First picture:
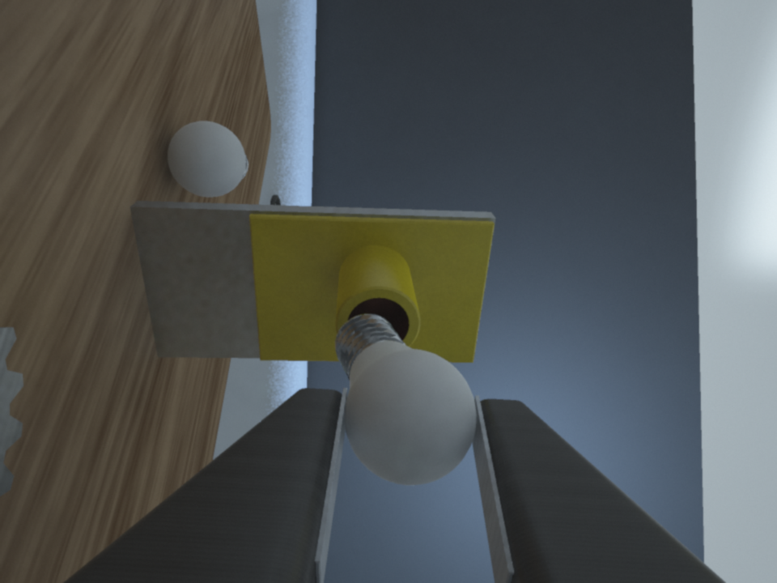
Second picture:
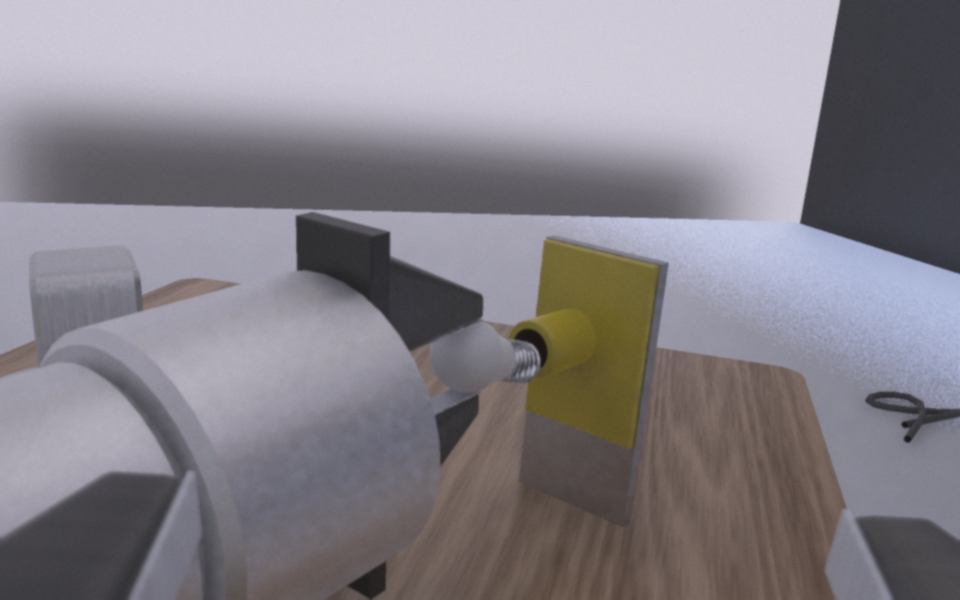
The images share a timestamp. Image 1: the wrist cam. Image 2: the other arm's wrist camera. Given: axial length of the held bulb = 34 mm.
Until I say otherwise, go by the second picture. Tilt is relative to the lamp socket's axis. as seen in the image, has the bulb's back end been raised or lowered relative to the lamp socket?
it's been raised.

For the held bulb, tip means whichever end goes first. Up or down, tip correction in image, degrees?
Up 16°

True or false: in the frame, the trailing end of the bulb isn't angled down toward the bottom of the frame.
True

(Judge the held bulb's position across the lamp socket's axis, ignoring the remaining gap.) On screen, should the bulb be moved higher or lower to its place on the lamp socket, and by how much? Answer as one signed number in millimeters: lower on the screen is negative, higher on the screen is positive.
+3.1 mm

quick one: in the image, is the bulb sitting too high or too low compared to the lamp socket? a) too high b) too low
b
